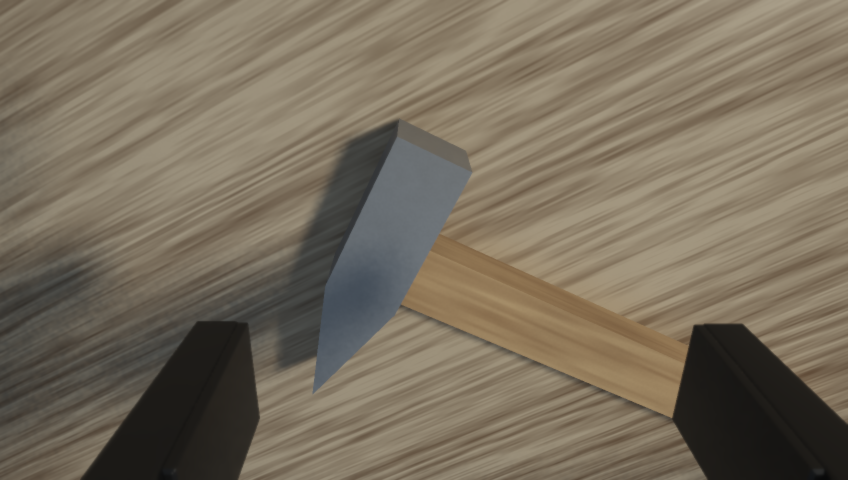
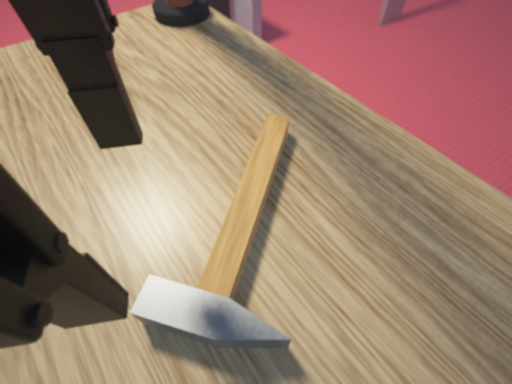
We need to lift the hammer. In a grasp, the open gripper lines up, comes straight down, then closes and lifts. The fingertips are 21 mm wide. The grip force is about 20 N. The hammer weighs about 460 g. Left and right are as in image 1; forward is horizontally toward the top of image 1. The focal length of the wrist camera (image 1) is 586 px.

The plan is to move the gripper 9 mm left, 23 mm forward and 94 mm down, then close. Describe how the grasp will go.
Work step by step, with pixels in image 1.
Open fingertips: (294, 125) and (539, 127)
Their height above the table: 19 mm
Way in: clear.
The fingers overlap it by 6 mm from their tips.
They meet a corner or a slope.
That's too steep for friction to hold.
Answer: It slips out as the fingers close.

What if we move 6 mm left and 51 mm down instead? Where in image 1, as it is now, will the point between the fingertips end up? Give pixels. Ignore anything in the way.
(430, 252)

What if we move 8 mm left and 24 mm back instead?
(426, 474)
